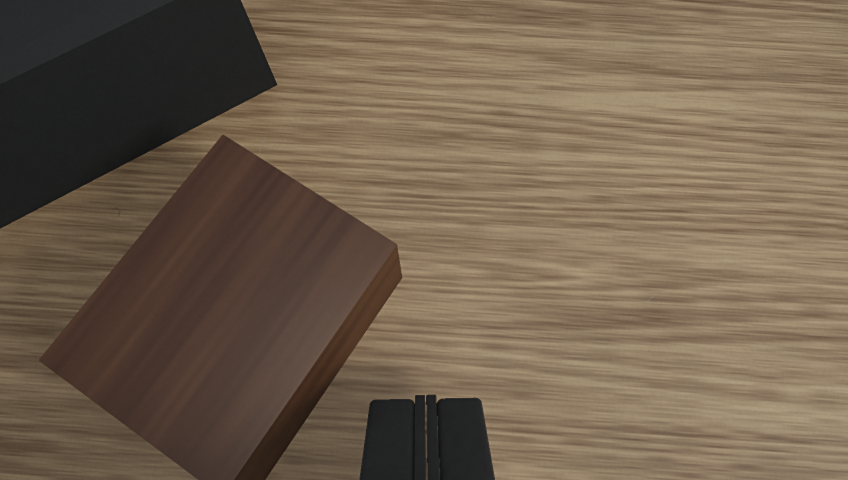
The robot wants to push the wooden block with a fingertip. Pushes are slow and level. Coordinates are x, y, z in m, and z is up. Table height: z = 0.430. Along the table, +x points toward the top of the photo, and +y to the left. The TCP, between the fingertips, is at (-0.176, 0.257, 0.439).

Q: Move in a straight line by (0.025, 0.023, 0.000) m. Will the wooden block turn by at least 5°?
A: Yes.
